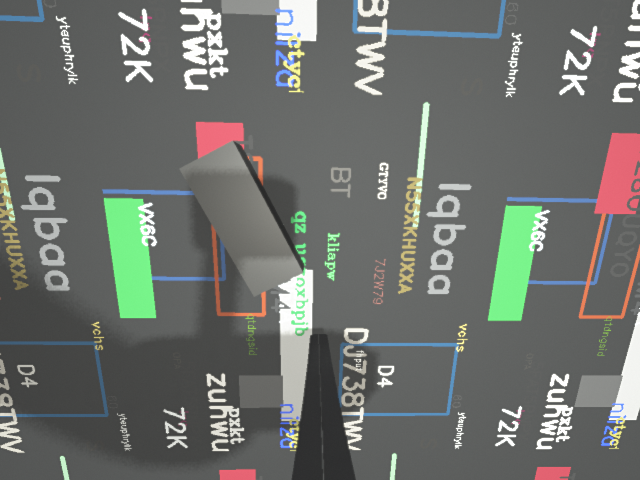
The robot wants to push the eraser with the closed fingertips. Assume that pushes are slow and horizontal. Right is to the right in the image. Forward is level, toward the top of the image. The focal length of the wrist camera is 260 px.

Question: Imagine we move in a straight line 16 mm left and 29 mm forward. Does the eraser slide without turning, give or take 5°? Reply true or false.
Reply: true
